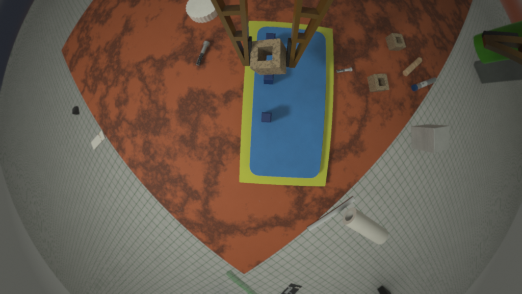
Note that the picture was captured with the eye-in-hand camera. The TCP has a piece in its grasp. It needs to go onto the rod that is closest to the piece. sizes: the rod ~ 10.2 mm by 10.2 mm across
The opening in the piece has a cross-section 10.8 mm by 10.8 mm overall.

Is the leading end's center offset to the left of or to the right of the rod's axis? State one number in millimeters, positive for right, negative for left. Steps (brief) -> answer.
Leading end at [272, 61], rod at [268, 74]
Gap along the axis ≈ 46.1 mm
Pushed straight on, it lands at [271, 75]
Its miss has a component of 2.8 px right
Scale that way ≈ 0.98 px/mm
Offset = 2.8 / 0.98 = 2.9 mm
=> 2.9

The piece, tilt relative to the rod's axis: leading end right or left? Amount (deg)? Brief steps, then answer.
Leading end at [272, 61]
10 mm back along its center line: [268, 57]
If it were straight, that would be at [273, 57]
The difference has a component of 4.3 px left
At about 1.37 px/mm, that's 4.3 / 1.37 = 3.1 mm
Its top leans asin(3.1 / 10) = 18° that way, so its leading end points right
=> Right, 18°

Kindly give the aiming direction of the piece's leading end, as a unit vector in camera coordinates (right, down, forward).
[0.35, -0.12, 0.93]
